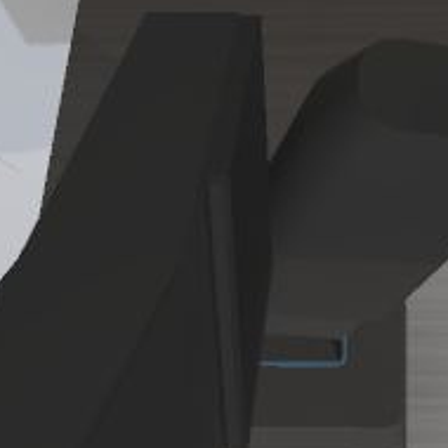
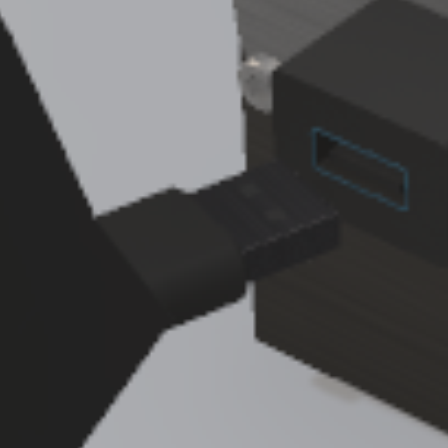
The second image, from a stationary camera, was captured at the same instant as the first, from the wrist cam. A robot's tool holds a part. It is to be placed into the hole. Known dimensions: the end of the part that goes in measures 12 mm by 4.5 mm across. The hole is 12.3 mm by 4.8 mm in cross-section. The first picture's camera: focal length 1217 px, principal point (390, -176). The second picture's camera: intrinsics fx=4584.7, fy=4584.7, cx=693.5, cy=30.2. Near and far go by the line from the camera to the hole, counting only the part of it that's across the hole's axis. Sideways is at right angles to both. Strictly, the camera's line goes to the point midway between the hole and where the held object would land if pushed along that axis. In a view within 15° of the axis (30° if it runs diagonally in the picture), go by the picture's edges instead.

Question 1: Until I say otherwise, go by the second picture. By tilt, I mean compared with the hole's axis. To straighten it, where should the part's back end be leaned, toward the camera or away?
It should be leaned toward the camera.
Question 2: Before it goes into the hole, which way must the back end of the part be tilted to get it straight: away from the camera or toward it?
The back end must be tilted 12.3° toward the camera.
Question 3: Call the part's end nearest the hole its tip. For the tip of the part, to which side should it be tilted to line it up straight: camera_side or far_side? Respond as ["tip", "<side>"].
["tip", "far_side"]
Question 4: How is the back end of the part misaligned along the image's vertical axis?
Tilted up
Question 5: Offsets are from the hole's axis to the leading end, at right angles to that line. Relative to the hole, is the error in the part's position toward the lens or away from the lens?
Away from the lens
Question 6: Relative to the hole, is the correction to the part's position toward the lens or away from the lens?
Toward the lens
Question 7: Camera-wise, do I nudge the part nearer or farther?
nearer
